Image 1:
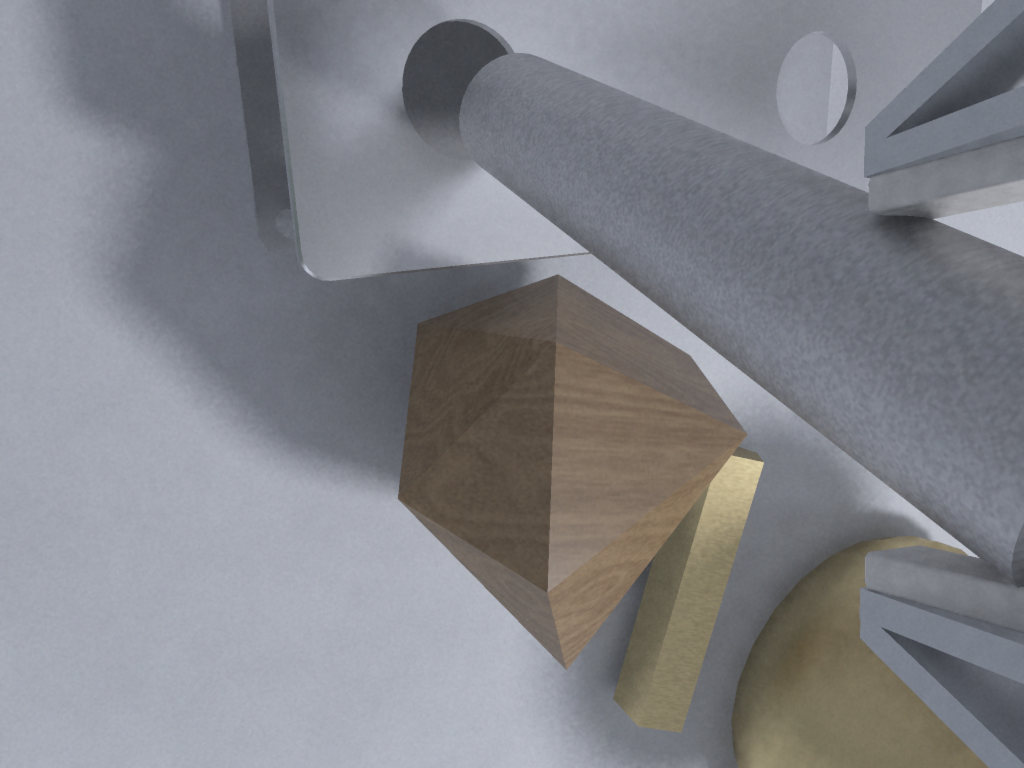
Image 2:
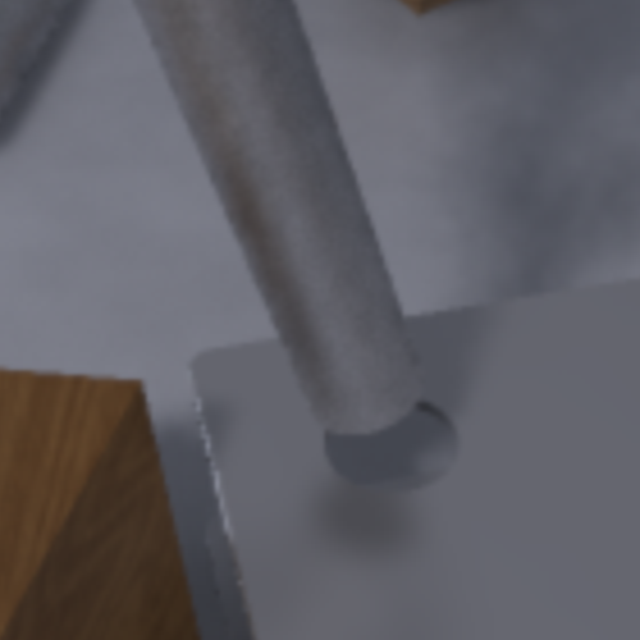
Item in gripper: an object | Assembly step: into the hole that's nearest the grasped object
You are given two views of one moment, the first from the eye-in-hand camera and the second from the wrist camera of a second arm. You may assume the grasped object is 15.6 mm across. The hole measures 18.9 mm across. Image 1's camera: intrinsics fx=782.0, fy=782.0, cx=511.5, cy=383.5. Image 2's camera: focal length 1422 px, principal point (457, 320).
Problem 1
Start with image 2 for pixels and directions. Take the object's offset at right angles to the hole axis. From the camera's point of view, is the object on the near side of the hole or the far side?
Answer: The near side.
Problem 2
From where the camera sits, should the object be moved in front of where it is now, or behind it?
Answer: behind
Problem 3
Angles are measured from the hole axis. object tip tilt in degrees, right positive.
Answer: 15
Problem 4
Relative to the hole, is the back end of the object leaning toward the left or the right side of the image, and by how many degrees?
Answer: Toward the left side, 15 degrees
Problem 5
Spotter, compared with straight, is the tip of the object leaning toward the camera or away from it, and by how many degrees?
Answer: Away from the camera, 2°
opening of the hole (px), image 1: (466, 91)
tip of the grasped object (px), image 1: (515, 117)
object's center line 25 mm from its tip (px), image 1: (608, 171)
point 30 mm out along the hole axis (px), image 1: (570, 69)
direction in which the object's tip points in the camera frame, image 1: [-0.39, -0.50, 0.78]
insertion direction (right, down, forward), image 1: [-0.43, -0.25, 0.87]
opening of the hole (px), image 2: (391, 442)
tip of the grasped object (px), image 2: (366, 390)
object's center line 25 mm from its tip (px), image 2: (311, 248)
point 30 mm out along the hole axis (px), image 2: (395, 273)
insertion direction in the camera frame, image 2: [-0.04, 0.76, 0.65]
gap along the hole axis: 12 mm
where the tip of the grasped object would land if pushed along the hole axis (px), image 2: (366, 456)
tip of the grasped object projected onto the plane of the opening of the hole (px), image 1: (478, 121)
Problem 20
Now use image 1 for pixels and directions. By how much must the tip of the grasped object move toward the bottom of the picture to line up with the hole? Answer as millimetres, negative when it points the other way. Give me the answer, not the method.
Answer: -4
